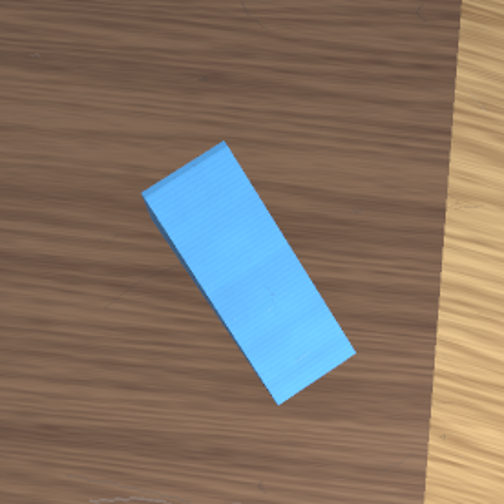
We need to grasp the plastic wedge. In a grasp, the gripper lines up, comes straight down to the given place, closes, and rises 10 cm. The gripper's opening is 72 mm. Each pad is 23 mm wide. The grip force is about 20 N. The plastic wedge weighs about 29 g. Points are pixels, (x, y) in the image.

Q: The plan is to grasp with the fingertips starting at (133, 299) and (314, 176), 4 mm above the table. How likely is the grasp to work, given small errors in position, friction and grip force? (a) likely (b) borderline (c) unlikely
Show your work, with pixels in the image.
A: Way in: clear.
The fingers overlap it by 18 mm from their tips.
Width at the pads: 30 mm
Once gripped, the pads press on it head-on.
Weight: about 29 g
Center of mass: (234, 254), 8 mm horizontally from the middle of where it's gripped
The pads can hold that.
Answer: a
